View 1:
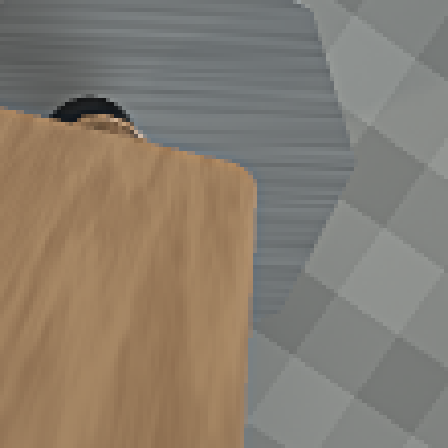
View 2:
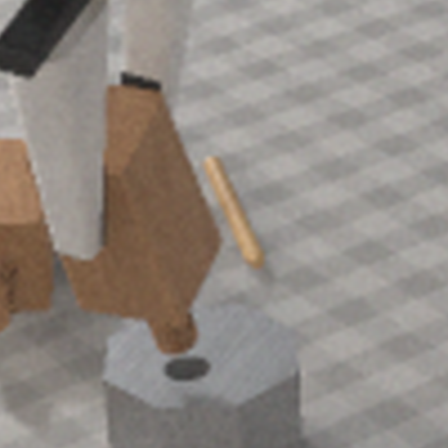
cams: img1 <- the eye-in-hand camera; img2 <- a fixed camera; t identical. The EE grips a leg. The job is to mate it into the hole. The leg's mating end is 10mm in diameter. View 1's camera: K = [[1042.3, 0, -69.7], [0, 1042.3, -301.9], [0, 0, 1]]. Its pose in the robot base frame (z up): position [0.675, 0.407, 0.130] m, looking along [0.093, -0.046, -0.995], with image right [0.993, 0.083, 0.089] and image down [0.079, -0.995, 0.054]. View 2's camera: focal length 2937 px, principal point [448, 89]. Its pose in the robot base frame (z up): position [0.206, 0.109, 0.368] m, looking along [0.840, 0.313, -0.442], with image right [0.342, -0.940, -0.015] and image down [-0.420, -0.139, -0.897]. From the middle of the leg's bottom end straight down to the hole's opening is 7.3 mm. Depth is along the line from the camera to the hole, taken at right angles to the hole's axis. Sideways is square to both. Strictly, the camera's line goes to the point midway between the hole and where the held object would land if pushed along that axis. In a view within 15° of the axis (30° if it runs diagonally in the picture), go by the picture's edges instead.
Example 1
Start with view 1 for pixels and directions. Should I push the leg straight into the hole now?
No. Tilt the leg's back end 18° right and 14° to the far side, pivoting on its leading end. Move the leg 1 mm left and 2 mm to the far side. Then slide it straight in.
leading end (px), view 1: [107, 164]
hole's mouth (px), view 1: [88, 145]
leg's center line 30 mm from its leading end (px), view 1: [49, 343]
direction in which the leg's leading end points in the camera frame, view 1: [0.29, 0.01, 0.96]
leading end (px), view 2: [177, 338]
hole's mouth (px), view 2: [186, 368]
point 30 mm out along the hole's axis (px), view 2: [179, 249]
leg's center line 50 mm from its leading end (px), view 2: [119, 191]
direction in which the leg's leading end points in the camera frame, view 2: [0.18, 0.67, 0.72]
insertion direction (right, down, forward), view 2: [0.02, 0.90, 0.44]
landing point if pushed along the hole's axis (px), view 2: [179, 367]
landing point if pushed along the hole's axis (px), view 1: [89, 129]
